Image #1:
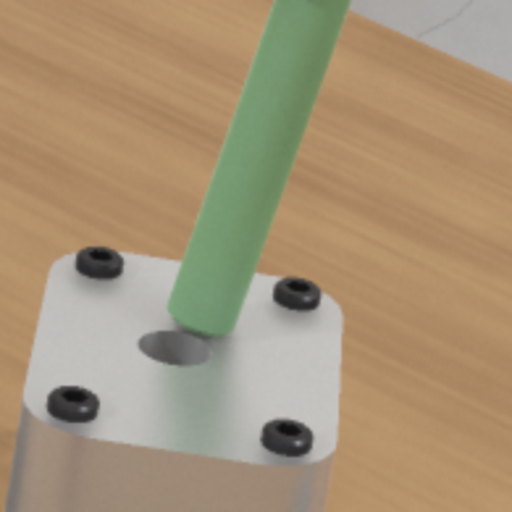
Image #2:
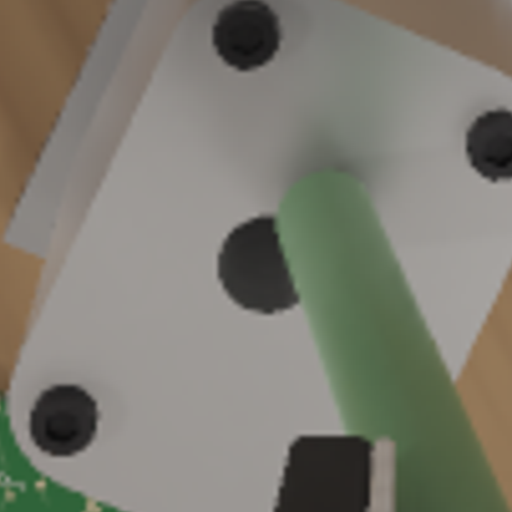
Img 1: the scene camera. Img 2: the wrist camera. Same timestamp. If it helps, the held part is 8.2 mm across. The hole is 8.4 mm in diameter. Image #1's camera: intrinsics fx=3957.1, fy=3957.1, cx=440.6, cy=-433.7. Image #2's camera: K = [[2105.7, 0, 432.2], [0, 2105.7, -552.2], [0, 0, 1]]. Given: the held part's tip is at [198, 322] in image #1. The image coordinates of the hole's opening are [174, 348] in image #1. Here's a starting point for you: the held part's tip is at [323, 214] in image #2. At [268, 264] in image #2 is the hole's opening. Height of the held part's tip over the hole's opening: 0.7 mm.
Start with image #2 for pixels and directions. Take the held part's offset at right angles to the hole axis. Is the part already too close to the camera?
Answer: Yes
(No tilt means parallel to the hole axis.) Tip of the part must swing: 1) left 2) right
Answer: 2
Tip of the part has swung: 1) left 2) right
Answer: 1
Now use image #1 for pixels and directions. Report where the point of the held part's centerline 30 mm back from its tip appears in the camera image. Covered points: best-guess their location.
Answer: [284, 81]
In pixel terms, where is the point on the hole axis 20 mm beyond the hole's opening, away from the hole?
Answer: [202, 183]
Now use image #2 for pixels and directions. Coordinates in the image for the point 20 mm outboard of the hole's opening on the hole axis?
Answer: [262, 387]
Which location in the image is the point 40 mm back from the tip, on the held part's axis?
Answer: [431, 488]
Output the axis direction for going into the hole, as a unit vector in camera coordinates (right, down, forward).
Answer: [-0.06, -0.07, 1.00]
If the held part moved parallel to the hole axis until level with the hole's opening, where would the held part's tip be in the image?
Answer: [323, 210]
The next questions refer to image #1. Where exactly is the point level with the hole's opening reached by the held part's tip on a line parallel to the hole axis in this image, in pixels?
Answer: [197, 327]
